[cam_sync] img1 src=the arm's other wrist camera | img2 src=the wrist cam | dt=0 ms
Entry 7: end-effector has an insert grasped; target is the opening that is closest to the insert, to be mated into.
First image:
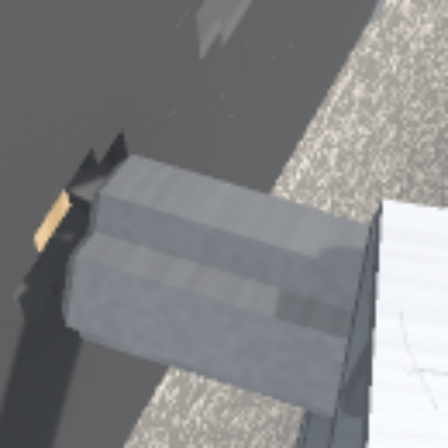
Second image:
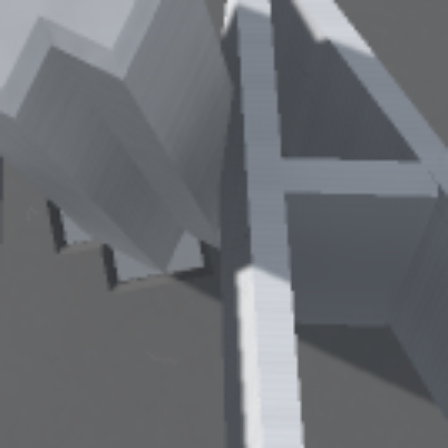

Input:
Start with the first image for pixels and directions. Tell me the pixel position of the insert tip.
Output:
[96, 242]
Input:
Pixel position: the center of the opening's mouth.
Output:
[75, 229]
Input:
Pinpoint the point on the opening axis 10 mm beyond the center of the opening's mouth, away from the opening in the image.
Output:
[212, 299]
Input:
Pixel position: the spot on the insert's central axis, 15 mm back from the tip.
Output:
[316, 310]
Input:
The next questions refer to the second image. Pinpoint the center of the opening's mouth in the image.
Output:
[141, 184]
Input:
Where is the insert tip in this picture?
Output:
[165, 174]
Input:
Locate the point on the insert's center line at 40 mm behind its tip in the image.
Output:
[68, 25]
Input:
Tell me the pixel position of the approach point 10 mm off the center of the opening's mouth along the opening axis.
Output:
[133, 184]
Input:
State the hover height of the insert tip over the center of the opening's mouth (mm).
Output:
1.2 mm
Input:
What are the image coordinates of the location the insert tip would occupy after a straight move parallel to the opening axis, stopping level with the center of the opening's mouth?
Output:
[165, 174]
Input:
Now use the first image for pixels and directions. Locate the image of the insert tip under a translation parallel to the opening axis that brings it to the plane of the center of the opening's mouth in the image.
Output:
[81, 234]
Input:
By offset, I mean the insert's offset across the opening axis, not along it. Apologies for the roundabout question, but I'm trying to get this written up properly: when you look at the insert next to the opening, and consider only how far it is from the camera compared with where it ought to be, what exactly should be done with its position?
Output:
Move it closer to the camera
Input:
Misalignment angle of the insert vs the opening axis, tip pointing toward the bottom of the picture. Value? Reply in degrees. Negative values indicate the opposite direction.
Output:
+9.6
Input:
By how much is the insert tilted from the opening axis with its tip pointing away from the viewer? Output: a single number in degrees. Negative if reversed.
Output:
-0.1
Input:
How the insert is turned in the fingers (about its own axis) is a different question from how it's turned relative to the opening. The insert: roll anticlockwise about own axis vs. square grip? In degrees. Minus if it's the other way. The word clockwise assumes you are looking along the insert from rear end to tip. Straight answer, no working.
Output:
-25.8
